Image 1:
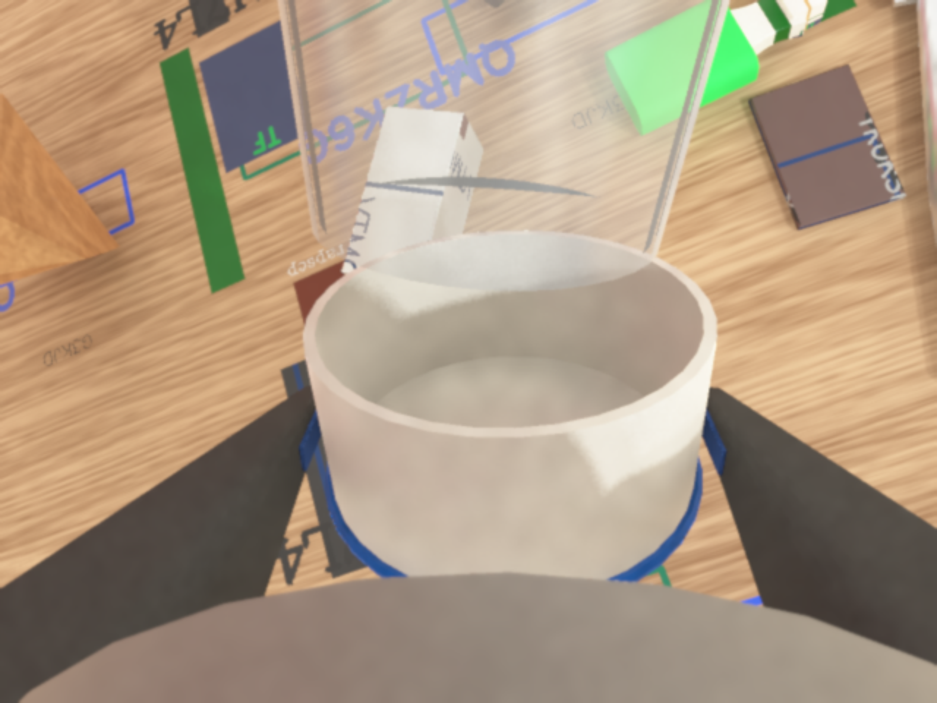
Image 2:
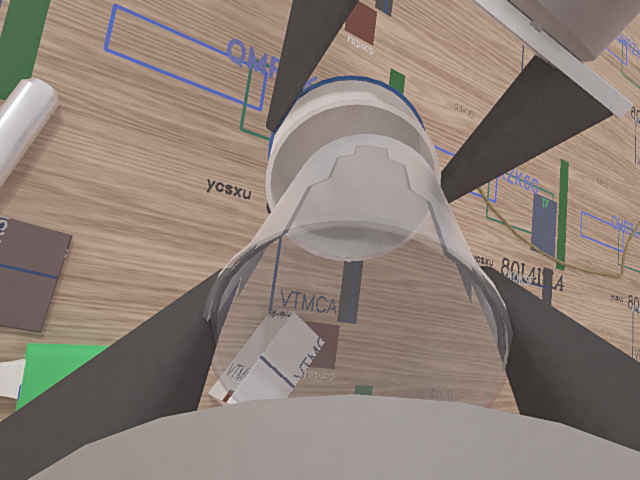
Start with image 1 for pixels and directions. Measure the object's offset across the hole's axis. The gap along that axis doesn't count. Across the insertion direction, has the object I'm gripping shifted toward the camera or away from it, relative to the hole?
It has shifted toward the camera.
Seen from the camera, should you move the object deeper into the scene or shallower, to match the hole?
Deeper
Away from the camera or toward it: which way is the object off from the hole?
toward
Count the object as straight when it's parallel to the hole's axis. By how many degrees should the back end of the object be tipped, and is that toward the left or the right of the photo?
6.0°, toward the left.
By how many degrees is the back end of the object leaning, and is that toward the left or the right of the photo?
6.0°, toward the right.
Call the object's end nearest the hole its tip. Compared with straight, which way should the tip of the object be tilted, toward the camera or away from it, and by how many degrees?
Away from the camera, 4.8°
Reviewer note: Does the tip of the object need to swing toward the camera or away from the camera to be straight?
The tip needs to swing 4.8° away from the camera.
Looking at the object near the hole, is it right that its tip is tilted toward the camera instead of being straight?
Yes
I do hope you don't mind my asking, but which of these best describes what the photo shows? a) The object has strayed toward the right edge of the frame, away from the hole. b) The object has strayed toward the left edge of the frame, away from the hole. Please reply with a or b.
b
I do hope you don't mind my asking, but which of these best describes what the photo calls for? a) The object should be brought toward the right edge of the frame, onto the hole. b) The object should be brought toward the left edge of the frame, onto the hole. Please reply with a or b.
a
